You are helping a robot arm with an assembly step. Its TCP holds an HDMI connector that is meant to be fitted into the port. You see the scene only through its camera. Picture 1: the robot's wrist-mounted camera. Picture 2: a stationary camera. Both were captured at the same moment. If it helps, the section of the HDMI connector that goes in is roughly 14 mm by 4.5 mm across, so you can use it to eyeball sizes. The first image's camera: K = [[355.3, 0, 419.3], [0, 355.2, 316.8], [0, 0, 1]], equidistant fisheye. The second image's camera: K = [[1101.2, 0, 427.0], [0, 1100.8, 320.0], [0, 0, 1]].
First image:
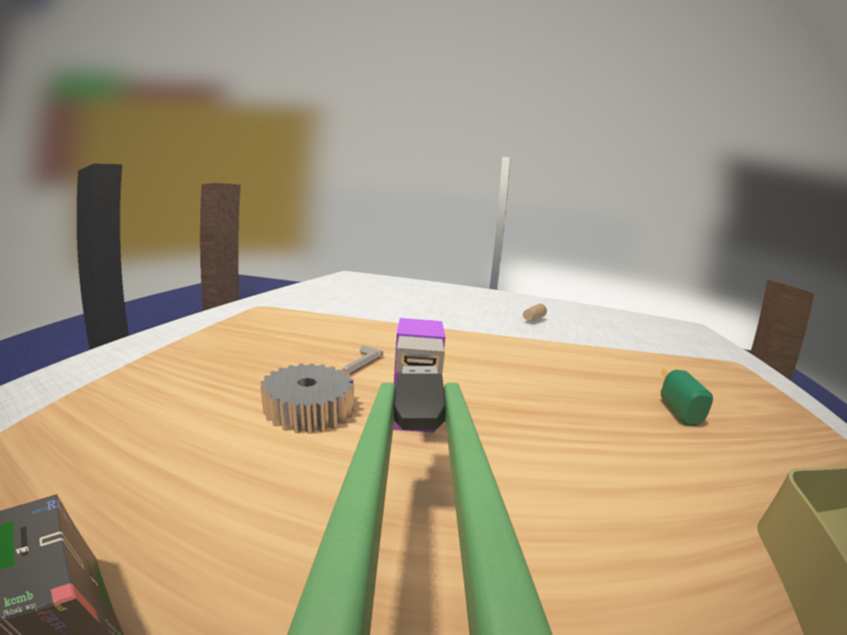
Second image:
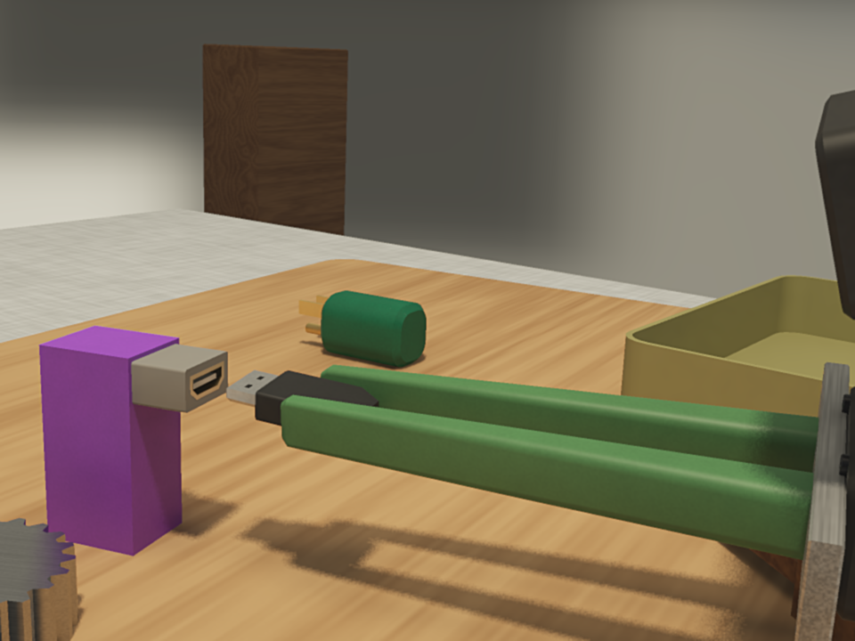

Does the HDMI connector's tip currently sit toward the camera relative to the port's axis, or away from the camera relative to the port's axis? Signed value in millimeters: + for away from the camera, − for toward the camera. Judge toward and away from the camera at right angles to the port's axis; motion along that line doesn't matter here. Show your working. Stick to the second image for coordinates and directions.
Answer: The second image: tip at (239, 386), port at (207, 381)
The first image: tip at (419, 370), port at (420, 361)
Let g be the gap along the axis, d the offset away from the second image's camera, and s the offset downward in the second image
s ≈ 0.0 mm
In the second image it looks 8.3 mm out along the axis: 0.87 g + 0.5 d = 8.3
In the first image it looks 0.0 mm across the axis (right is positive): 0.91 d - 0.42 s = 0.0
Solving: g = 9.5 mm, d = 0.0 mm
Answer: 0.0

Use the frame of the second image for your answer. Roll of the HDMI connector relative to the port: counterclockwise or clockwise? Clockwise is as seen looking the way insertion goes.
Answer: Counterclockwise

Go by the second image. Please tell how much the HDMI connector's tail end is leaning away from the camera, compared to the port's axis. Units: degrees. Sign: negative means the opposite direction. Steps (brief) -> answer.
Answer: Tip at (239, 386)
10 mm back along its center line: (274, 394)
If it were straight, that would be at (274, 392)
The difference has a component of 0.5 px away from the camera
At about 1.77 px/mm, that's 0.5 / 1.77 = 0.3 mm
Its tail end leans asin(0.3 / 10) = 2° that way, so its tip points toward the camera
Answer: +2
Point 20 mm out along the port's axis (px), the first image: (420, 381)
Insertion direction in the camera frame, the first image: [0.00, -0.27, 0.96]
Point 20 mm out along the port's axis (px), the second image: (275, 392)
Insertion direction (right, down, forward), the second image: [-0.94, -0.12, 0.33]
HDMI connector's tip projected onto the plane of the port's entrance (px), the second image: (207, 381)
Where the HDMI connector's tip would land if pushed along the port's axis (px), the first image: (419, 361)
